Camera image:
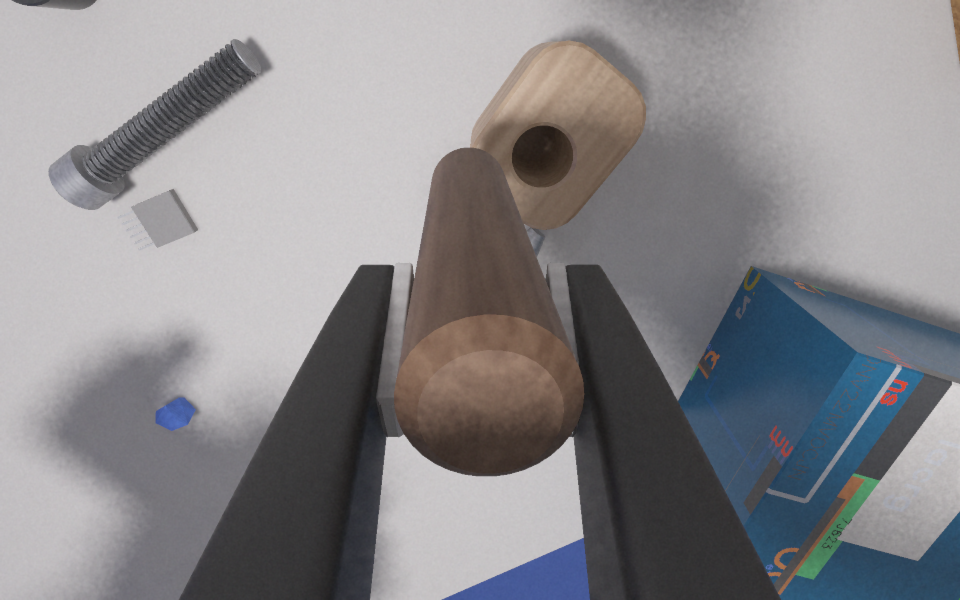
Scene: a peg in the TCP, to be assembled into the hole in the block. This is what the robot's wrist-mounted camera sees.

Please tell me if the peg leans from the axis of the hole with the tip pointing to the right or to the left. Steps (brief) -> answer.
Tip at (468, 183)
50 mm back along its center line: (476, 262)
If it were straight, that would be at (461, 263)
The difference has a component of 14.5 px to the right
At about 7.47 px/mm, that's 14.5 / 7.47 = 1.9 mm
Its rear end leans asin(1.9 / 50) = 2° that way, so its tip points to the left
Answer: Left
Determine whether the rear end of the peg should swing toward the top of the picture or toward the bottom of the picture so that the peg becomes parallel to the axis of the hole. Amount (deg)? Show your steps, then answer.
Tip at (468, 183)
50 mm back along its center line: (476, 262)
If it were straight, that would be at (461, 263)
The difference has a component of 0.3 px toward the top of the picture
At about 7.04 px/mm, that's 0.3 / 7.04 = 0.0 mm
Its rear end leans asin(0.0 / 50) = 0° that way
Answer: 0°
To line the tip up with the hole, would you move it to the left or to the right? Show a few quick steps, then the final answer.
Tip at (468, 183), hole at (542, 157)
Gap along the axis ≈ 36.5 mm
Pushed straight in, it lands at (470, 154)
Its miss has a component of 72.0 px to the left
Scale that way ≈ 3.71 px/mm
Offset = 72.0 / 3.71 = 19.4 mm
Answer: Right
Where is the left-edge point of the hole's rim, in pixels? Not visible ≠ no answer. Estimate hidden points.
(511, 157)
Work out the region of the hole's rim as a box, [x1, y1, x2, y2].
[511, 125, 573, 188]
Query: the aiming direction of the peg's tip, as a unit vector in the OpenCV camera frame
[-0.04, -0.40, 0.92]
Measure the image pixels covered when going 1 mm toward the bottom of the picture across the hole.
3.8
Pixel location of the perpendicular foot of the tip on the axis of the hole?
(559, 187)
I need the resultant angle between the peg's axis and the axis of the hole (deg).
2°
